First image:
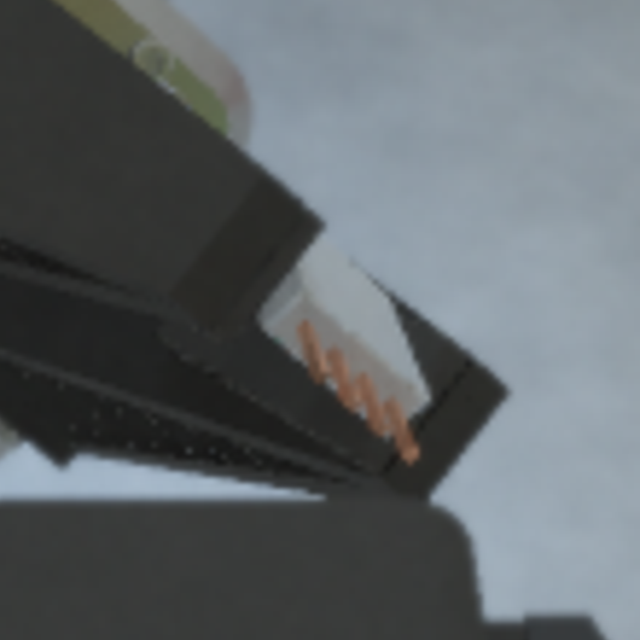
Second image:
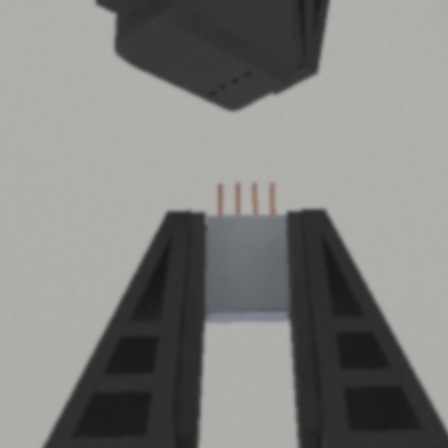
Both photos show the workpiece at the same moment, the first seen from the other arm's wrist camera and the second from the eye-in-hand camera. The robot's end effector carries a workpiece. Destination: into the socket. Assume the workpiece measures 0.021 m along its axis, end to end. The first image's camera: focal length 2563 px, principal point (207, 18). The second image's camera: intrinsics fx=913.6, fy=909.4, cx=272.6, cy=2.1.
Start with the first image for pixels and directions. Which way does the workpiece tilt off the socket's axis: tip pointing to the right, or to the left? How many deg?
Right, 7°
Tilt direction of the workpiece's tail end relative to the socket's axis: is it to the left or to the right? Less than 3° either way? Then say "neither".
Left
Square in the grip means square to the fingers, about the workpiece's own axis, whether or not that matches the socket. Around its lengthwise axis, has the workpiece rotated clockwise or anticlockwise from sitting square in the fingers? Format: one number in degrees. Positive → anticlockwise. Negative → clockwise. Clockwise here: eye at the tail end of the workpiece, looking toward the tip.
0
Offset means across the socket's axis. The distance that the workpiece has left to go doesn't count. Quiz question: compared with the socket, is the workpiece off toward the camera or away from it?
Toward it
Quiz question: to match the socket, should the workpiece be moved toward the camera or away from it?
Away from it
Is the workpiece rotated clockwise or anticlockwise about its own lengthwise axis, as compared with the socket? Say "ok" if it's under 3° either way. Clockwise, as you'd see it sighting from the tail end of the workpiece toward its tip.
Clockwise
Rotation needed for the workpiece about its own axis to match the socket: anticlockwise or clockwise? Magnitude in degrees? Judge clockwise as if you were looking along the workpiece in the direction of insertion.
Anticlockwise, 44°
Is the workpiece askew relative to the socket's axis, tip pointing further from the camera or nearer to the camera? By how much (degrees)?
Nearer, 4°
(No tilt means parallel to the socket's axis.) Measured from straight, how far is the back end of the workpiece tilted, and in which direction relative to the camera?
4°, away from the camera
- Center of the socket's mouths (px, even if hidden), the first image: (295, 602)
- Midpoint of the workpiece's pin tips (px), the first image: (366, 416)
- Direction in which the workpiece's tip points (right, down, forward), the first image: [0.12, 0.35, -0.93]
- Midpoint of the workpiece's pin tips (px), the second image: (246, 184)
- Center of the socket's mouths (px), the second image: (229, 84)
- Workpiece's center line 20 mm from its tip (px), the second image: (247, 312)
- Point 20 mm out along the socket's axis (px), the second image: (233, 205)
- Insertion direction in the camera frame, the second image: [-0.06, -0.80, 0.59]
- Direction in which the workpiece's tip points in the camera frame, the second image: [-0.03, -0.71, 0.70]
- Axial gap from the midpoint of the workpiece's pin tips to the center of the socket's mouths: 14.8 mm
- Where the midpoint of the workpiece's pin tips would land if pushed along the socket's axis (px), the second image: (242, 98)
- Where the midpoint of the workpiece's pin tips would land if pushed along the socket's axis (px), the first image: (382, 577)
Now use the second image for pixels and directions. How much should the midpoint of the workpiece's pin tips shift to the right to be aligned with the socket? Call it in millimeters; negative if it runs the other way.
-1.9
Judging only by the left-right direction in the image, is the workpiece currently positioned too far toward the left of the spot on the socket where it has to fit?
No
